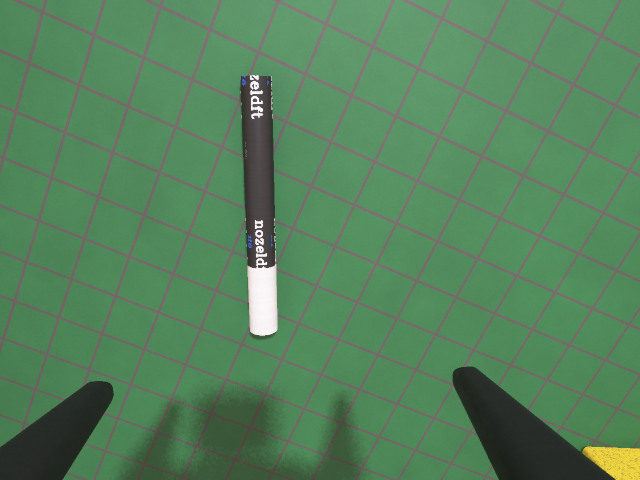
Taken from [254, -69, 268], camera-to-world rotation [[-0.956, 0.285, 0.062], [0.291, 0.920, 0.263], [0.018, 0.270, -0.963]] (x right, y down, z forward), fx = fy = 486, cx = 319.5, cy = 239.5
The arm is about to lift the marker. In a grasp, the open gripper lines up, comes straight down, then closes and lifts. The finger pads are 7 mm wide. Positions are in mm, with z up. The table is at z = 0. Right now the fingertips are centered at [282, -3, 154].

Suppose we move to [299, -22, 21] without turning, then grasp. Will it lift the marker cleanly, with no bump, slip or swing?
No

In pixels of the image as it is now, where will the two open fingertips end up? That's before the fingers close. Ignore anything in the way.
[168, 222] and [340, 216]

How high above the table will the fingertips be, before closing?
21 mm
